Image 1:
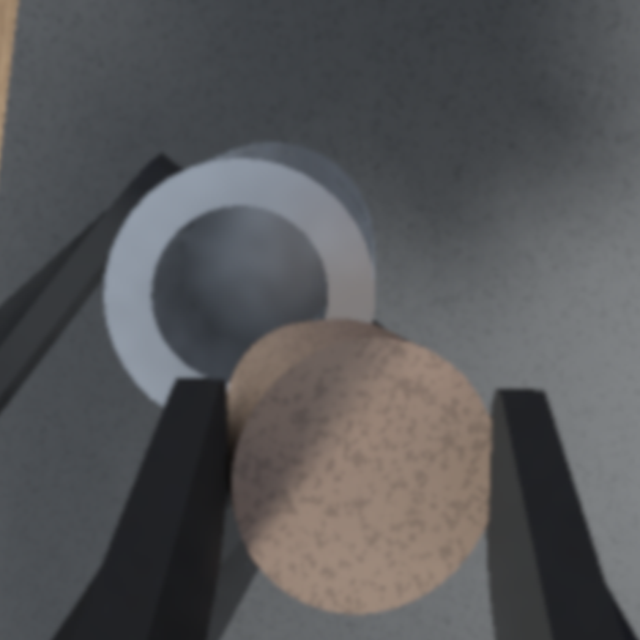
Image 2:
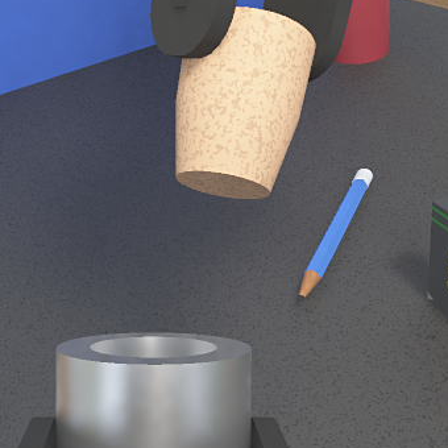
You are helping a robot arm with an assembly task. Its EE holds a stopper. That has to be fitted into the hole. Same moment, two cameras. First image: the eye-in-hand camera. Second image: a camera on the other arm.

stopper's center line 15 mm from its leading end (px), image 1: (335, 437)
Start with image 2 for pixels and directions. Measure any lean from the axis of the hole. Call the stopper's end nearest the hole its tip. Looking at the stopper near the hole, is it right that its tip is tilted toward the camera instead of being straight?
Yes
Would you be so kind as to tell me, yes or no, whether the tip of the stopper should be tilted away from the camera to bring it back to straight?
Yes
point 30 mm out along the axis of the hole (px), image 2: (154, 183)
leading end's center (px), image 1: (306, 402)
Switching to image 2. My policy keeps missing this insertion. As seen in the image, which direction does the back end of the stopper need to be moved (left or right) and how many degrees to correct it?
Left, 11 degrees
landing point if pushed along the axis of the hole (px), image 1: (316, 351)
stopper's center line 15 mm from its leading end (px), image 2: (237, 108)
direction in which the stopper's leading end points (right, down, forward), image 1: [-0.25, 0.01, 0.97]
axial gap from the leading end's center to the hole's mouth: 29.6 mm
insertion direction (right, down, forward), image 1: [-0.01, 0.02, 1.00]
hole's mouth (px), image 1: (239, 294)
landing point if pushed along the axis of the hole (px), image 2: (221, 346)
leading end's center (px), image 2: (222, 185)
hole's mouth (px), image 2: (153, 346)
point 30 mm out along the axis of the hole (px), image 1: (213, 334)
